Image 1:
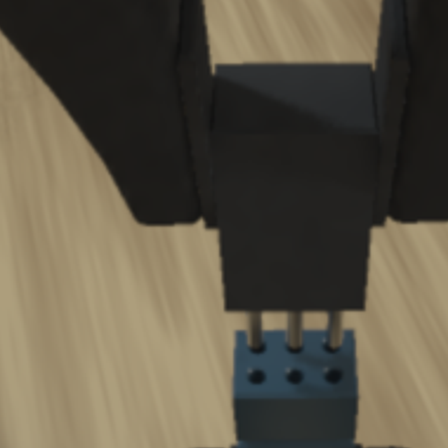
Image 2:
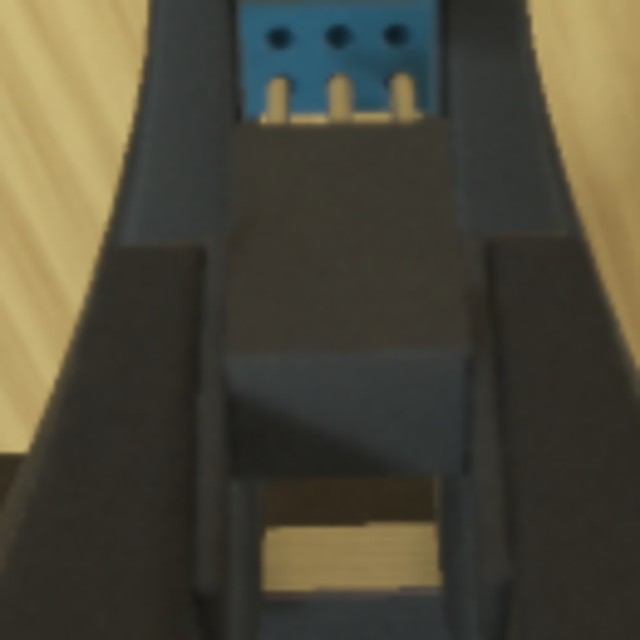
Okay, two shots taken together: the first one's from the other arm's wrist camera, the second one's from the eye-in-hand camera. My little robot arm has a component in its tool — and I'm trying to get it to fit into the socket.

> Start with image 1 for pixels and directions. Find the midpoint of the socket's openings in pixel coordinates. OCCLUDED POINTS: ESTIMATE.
(295, 360)
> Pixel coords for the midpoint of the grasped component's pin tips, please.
(294, 326)
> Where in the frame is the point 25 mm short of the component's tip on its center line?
(294, 99)
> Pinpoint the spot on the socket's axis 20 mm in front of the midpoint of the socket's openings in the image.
(293, 204)
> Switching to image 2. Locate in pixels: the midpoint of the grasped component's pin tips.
(340, 111)
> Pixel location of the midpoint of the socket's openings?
(339, 63)
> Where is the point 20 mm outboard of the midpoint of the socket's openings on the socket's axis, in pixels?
(344, 278)
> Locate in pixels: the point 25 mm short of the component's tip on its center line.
(349, 413)
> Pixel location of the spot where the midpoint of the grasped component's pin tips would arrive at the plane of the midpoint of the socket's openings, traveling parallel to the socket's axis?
(339, 63)
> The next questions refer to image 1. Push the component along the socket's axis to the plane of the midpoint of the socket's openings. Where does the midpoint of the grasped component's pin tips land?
(295, 360)
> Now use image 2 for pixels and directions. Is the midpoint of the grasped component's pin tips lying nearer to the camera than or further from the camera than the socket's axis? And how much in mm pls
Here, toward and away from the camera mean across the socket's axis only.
0.0 mm
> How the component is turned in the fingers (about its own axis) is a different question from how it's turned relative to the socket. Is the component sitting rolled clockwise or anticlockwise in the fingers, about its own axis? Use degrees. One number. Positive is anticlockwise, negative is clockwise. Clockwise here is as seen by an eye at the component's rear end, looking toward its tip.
0
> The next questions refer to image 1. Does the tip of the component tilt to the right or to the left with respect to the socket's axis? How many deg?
0°
